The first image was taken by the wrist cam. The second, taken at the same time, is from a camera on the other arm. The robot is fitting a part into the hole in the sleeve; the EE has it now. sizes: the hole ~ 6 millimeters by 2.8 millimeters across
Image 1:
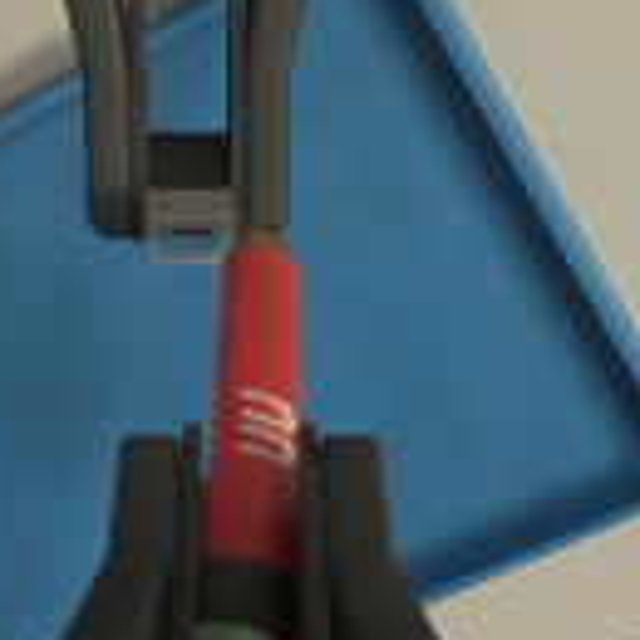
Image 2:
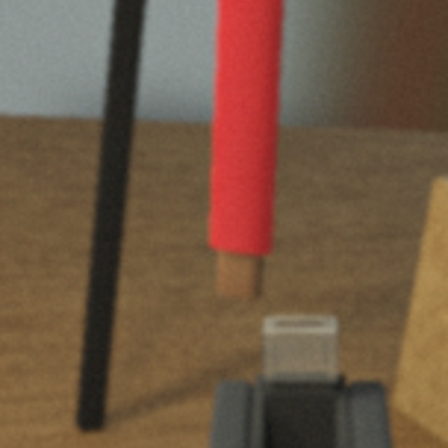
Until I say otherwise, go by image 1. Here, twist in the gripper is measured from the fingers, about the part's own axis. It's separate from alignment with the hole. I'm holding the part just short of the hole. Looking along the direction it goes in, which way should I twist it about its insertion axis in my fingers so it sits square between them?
Counterclockwise
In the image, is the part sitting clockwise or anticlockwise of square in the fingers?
clockwise
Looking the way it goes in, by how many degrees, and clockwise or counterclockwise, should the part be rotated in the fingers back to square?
It should be rotated 20° counterclockwise back to square.
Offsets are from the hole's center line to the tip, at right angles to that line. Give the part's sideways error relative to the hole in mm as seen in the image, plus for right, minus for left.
+7.3 mm
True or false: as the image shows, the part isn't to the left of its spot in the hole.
True
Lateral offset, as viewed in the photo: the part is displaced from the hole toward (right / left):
Right
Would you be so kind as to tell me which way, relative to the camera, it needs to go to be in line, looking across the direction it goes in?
Away from the camera
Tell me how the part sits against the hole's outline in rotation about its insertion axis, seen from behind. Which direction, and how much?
Clockwise, 20 degrees
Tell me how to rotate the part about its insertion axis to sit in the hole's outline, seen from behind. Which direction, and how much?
Counterclockwise, 20 degrees
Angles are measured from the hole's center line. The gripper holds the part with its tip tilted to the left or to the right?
The tip is tilted to the right.
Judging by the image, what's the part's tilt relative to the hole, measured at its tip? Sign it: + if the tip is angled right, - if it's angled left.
3°
